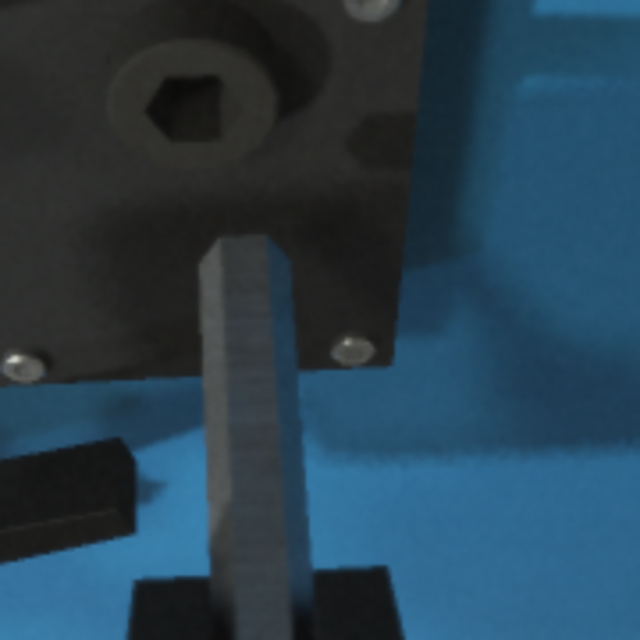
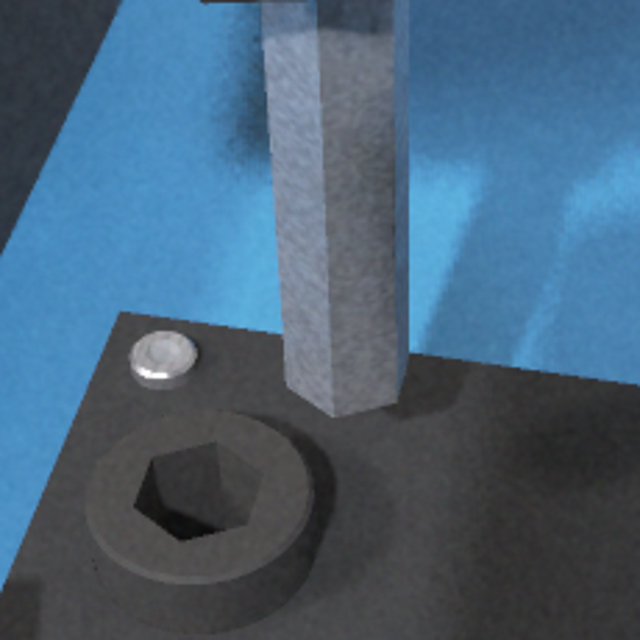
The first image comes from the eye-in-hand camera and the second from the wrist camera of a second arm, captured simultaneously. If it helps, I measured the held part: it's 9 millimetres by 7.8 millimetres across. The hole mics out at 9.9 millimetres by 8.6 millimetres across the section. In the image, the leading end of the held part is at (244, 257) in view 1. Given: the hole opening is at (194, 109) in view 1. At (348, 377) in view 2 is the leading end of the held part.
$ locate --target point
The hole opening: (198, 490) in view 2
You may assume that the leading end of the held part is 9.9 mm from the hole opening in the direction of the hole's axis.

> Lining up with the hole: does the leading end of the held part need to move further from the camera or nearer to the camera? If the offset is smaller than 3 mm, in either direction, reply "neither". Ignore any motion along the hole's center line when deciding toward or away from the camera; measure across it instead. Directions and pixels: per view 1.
nearer
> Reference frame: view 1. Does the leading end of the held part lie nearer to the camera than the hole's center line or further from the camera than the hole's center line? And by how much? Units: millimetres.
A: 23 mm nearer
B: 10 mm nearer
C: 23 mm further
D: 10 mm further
D
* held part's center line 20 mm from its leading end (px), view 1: (253, 423)
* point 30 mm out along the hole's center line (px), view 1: (202, 358)
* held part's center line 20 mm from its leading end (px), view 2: (341, 155)
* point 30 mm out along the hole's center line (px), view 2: (160, 174)
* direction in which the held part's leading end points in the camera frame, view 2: [0.01, 0.66, 0.75]
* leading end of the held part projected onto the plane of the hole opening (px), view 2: (351, 470)
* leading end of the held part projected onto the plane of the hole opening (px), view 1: (240, 183)
